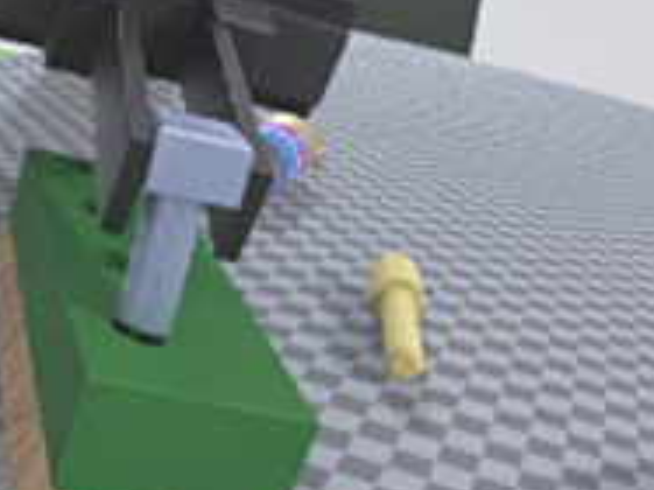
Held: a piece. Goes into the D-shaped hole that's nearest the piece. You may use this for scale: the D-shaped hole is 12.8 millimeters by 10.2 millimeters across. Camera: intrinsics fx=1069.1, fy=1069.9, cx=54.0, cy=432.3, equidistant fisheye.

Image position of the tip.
x=147, y=321

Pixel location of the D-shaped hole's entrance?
x=143, y=331

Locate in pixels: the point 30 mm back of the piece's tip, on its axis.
x=186, y=175

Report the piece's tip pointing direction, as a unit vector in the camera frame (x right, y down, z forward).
[-0.21, 0.86, 0.47]

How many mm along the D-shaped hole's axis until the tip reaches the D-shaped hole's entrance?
2.0 mm

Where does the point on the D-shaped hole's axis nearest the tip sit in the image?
x=146, y=322

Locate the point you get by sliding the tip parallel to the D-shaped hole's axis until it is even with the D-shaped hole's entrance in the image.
x=144, y=330

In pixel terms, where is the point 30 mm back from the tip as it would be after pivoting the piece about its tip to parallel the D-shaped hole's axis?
x=192, y=177

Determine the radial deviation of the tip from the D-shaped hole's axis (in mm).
0.8 mm
